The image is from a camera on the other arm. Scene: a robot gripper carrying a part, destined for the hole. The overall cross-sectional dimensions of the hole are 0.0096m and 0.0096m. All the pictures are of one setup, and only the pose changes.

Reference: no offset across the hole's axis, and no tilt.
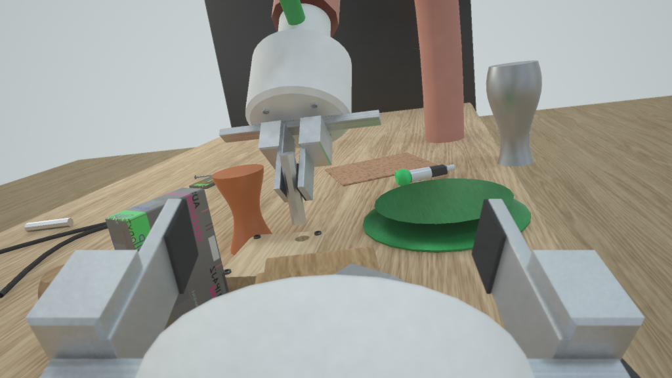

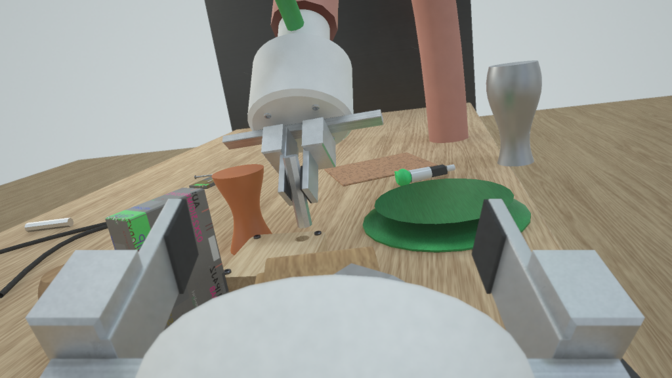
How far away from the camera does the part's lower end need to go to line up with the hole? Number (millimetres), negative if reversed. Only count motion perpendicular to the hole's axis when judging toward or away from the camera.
3.0
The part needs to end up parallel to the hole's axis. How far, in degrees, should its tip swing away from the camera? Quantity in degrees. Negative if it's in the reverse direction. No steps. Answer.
2
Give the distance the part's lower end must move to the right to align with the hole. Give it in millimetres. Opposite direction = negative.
-3.4
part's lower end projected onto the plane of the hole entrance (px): [307, 239]
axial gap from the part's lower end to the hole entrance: 9.9 mm

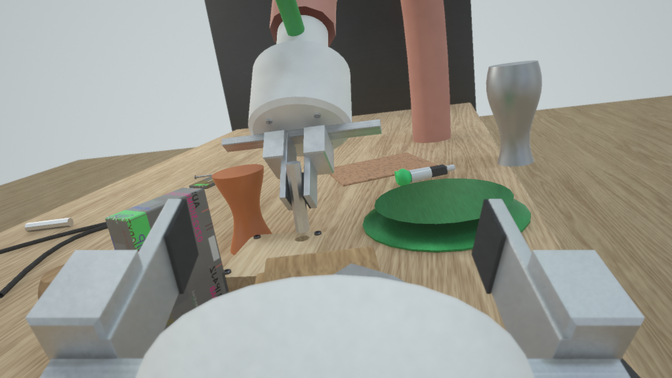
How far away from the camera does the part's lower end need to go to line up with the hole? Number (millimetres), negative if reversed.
-3.9
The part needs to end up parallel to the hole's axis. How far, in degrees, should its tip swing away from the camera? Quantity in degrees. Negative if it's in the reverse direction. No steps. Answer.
0
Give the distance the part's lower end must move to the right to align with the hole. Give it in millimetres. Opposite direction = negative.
-1.6
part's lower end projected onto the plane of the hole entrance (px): [304, 236]
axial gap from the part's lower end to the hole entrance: 4.3 mm

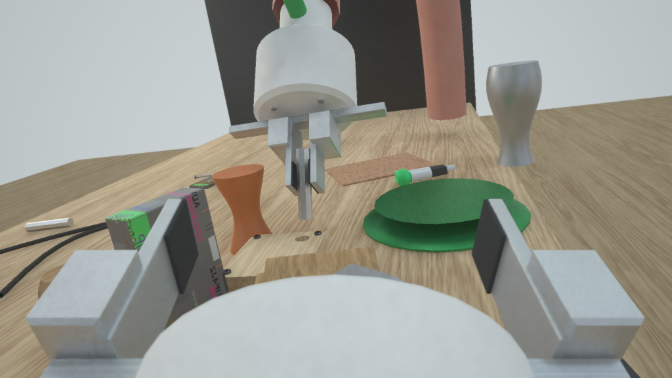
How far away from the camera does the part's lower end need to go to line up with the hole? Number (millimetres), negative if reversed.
-7.0
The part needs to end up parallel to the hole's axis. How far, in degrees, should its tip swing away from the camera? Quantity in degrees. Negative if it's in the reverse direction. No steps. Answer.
9
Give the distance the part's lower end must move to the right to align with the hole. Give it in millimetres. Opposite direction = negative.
-4.8
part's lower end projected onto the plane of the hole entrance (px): [308, 233]
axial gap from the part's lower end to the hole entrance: 11.2 mm

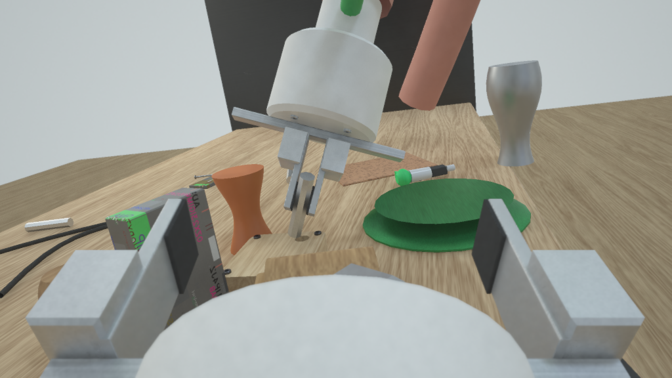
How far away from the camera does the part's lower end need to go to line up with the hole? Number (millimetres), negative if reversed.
-1.6
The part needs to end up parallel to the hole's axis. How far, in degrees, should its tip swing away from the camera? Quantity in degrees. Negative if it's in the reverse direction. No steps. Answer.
-23
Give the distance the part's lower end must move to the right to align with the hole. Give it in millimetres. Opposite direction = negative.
4.4
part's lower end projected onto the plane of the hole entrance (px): [295, 238]
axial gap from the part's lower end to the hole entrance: 4.1 mm

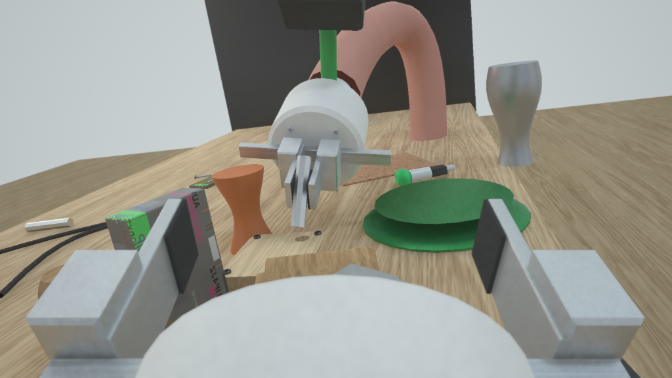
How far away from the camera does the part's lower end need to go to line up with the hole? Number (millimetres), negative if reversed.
4.0
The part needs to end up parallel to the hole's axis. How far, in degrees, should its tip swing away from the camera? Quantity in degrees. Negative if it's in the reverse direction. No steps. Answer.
25
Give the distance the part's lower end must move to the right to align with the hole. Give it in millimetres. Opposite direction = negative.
1.5
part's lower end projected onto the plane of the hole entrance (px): [300, 241]
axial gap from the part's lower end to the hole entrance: 10.1 mm

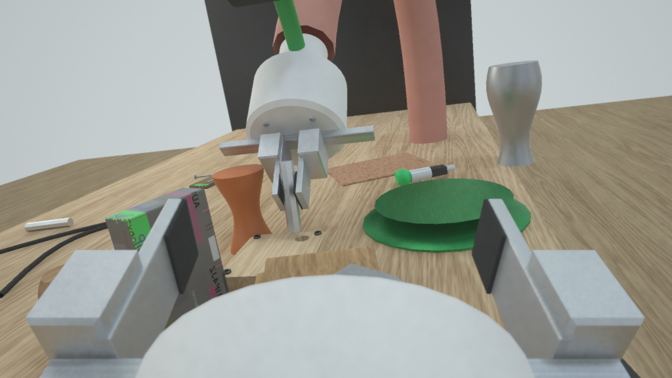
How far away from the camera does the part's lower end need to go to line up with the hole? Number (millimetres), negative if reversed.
-4.1
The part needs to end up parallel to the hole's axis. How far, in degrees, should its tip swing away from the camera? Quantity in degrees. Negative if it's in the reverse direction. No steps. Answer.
7
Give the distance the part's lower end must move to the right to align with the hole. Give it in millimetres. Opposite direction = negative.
3.9
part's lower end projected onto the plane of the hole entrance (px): [296, 237]
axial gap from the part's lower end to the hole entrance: 5.0 mm

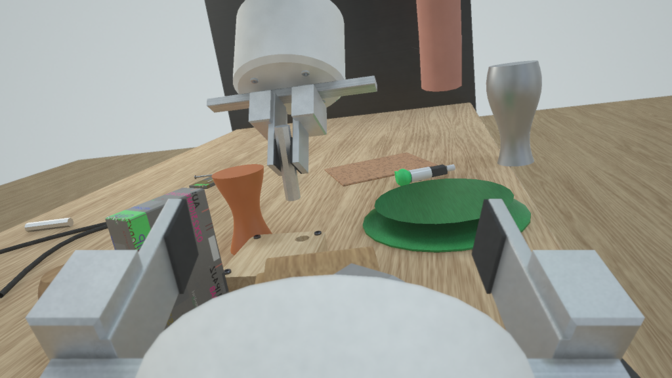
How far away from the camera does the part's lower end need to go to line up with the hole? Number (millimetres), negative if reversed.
3.6
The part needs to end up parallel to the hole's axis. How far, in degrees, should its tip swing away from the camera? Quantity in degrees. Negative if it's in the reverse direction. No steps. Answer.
-1
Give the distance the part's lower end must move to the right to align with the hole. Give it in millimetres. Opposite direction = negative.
1.1
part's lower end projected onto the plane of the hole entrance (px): [300, 240]
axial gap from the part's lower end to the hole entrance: 29.8 mm
